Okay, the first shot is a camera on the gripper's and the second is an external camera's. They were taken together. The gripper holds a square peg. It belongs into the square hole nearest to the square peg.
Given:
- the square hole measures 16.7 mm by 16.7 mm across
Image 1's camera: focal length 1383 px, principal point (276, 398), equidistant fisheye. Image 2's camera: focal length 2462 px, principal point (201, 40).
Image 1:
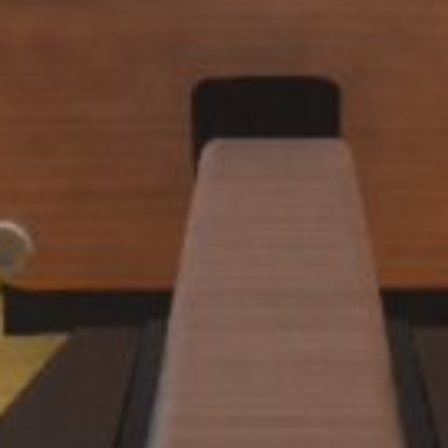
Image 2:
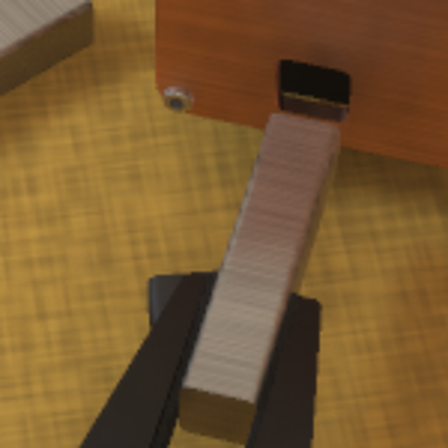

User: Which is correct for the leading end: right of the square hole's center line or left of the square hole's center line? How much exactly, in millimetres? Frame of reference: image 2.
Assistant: 1.6 mm right
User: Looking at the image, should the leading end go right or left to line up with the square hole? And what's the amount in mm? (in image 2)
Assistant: 1.6 mm left
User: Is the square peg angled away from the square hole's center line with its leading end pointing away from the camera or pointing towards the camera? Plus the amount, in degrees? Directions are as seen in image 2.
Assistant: 0°
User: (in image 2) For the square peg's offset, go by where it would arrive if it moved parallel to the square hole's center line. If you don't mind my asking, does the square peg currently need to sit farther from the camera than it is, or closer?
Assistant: closer
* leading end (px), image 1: (276, 210)
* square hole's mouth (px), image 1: (267, 150)
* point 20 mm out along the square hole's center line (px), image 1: (265, 203)
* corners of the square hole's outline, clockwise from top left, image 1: (190, 76), (343, 76), (341, 221), (193, 221)
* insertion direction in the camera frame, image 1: [0.00, -0.43, 0.90]
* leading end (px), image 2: (303, 142)
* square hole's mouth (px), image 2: (312, 90)
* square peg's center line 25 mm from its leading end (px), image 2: (276, 229)
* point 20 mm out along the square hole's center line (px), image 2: (290, 158)
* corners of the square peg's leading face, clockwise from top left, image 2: (270, 111), (340, 125), (336, 172), (267, 157)
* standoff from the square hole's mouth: 12.0 mm
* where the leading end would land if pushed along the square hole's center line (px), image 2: (316, 101)
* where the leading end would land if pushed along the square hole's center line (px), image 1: (276, 177)
